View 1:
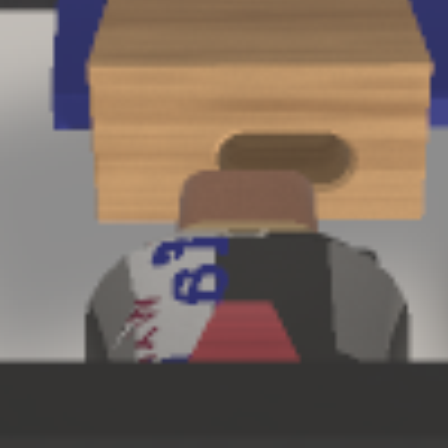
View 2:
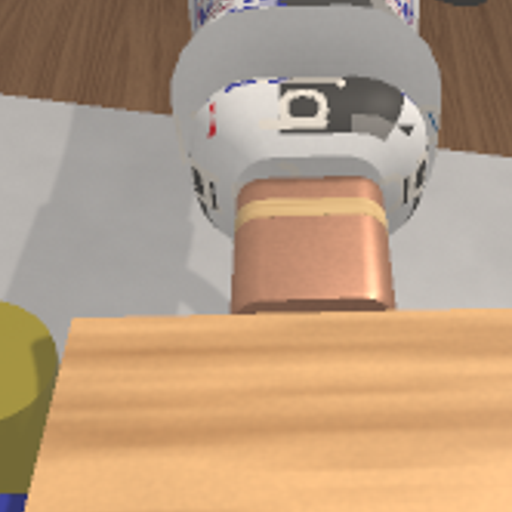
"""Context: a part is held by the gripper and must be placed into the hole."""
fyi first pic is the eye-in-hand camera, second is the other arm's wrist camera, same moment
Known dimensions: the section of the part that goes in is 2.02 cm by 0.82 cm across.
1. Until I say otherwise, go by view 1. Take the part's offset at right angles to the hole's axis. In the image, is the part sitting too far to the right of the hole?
No
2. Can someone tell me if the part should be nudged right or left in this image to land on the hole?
It should be nudged right.
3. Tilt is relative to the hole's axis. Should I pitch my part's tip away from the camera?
Yes.
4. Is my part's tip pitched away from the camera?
No.
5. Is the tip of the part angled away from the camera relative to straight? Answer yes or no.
no
